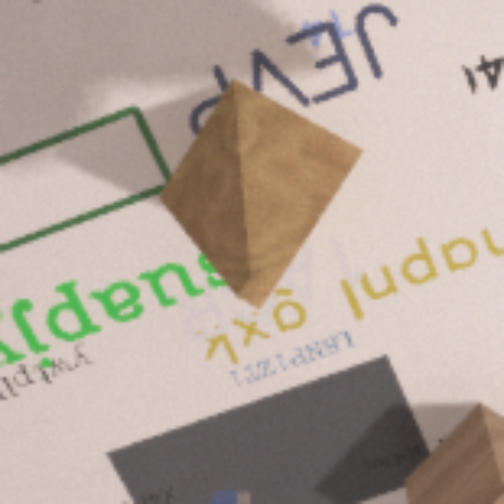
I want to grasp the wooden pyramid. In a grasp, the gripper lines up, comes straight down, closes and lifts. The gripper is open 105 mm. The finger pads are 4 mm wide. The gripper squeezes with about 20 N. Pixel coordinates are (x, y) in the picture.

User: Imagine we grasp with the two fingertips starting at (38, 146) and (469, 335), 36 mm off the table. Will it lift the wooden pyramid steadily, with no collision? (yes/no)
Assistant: yes
